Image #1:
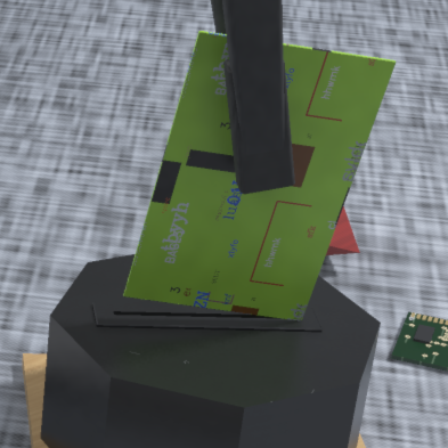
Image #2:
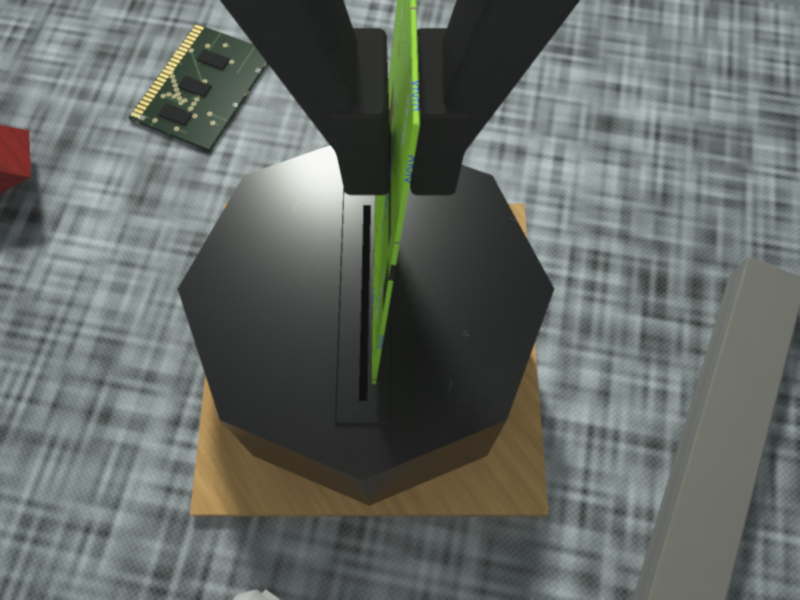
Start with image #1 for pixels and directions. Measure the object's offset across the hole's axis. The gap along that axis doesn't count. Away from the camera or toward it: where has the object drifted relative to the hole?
Toward it
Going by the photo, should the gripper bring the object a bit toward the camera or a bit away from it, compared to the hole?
A bit away from the camera, 2 mm.
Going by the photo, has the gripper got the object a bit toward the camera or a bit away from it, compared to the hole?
A bit toward the camera, 2 mm.
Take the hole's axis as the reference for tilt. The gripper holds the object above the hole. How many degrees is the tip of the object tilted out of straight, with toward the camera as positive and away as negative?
-4°
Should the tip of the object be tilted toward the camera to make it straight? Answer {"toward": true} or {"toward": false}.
{"toward": true}
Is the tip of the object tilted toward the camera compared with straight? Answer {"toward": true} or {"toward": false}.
{"toward": false}
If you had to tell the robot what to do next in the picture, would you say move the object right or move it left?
I'd say move it left.
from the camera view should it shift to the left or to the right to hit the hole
to the left
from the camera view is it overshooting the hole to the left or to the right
to the right
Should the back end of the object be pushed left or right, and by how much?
Left, 9°
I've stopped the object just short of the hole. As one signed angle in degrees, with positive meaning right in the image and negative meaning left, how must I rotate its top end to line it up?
-9°
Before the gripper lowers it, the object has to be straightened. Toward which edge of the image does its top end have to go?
Left
